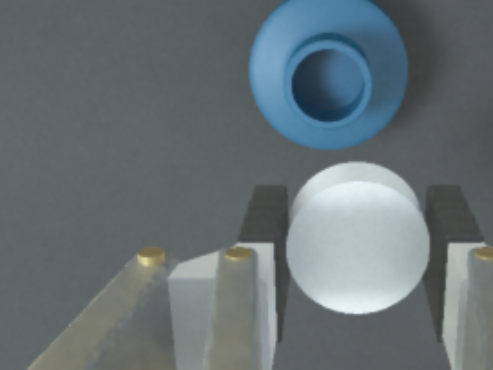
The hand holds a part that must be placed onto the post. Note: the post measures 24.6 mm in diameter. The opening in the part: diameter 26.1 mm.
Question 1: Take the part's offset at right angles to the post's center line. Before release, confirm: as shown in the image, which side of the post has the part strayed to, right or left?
Right

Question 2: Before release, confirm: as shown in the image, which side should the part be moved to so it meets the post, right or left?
Left

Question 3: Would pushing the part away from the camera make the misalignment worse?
Yes
